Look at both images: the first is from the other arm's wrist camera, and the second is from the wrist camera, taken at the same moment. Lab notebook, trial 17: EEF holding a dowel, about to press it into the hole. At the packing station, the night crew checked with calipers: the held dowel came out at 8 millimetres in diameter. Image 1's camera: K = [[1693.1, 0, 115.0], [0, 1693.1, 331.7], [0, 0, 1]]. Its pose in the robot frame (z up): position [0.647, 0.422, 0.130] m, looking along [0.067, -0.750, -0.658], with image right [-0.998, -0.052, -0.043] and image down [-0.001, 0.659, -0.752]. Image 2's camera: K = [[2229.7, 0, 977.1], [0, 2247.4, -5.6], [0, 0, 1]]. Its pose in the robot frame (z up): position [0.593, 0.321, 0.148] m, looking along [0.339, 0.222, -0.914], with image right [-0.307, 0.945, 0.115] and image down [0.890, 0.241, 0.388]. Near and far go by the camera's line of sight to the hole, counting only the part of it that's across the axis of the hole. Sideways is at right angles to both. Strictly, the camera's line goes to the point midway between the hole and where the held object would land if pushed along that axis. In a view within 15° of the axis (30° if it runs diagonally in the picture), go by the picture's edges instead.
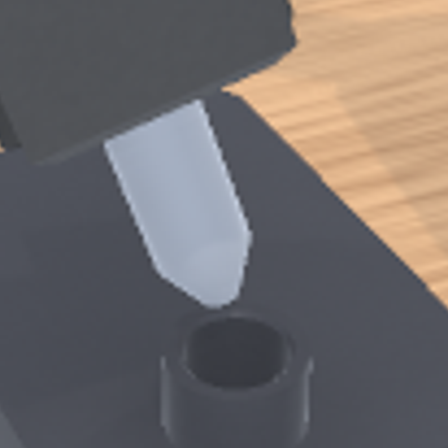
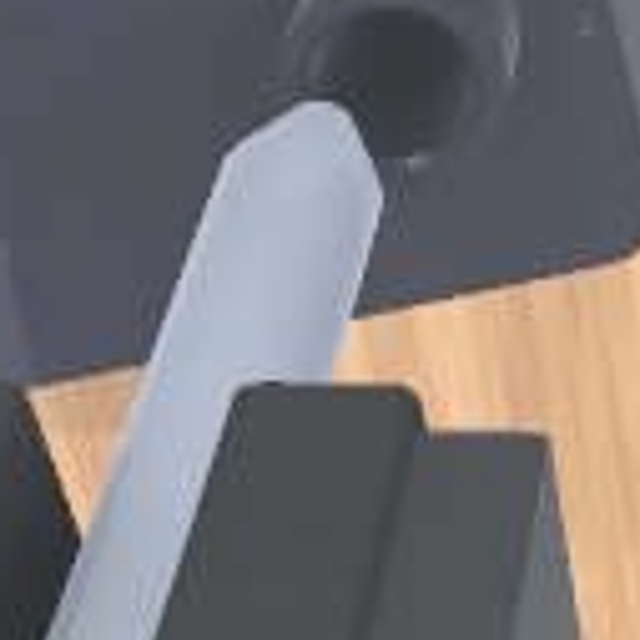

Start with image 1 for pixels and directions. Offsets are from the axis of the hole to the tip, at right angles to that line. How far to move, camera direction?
2.9 mm toward the camera.
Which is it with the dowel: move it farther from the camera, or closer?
Move it closer to the camera, 2.9 mm.
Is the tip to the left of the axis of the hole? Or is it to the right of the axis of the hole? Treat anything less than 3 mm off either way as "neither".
neither
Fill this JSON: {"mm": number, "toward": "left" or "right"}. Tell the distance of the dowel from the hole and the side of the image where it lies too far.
{"mm": 1.3, "toward": "left"}
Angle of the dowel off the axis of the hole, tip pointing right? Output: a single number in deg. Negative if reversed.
+17
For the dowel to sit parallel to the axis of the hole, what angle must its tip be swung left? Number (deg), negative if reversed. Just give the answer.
+17
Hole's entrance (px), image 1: (235, 348)
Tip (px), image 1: (220, 293)
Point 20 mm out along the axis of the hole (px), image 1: (236, 146)
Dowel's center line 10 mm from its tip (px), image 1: (182, 198)
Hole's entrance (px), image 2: (392, 87)
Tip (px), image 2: (322, 124)
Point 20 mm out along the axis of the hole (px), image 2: (337, 277)
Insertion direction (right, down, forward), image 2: [-0.12, -0.39, 0.91]
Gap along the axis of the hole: 3.5 mm
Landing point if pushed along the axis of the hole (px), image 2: (332, 95)
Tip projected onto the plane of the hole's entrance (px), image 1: (220, 325)
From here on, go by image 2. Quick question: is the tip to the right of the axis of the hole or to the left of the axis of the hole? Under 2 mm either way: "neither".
Left
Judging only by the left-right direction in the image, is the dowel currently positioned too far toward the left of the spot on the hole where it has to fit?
Yes
